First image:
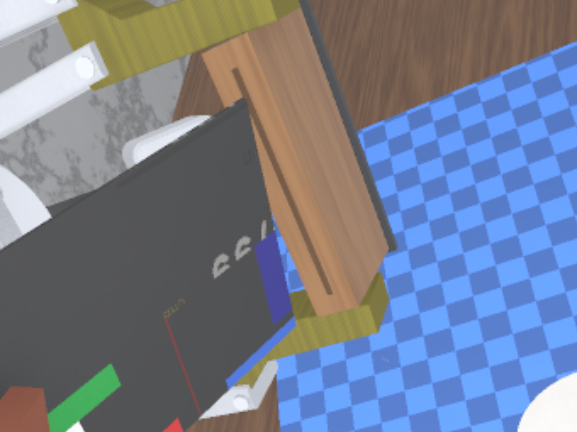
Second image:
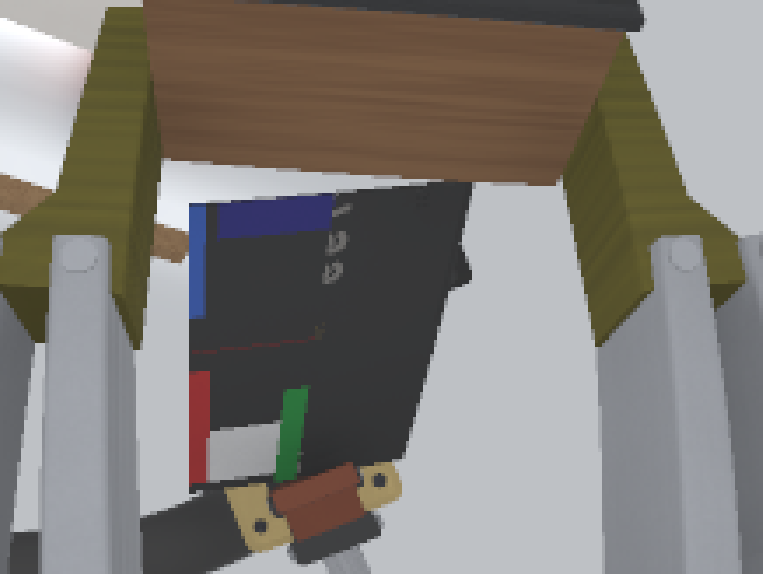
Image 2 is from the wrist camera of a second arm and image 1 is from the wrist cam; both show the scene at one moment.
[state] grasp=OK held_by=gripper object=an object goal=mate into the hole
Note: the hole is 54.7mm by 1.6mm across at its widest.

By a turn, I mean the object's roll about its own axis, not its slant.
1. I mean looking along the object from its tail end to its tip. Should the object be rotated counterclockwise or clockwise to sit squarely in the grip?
clockwise
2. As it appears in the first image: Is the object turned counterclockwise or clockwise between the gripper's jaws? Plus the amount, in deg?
14° counterclockwise
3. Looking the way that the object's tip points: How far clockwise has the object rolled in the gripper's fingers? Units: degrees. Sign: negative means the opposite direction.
-14
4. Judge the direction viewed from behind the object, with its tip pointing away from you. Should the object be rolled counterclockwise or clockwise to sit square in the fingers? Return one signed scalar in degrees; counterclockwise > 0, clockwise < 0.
-14
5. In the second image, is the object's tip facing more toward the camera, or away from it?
toward
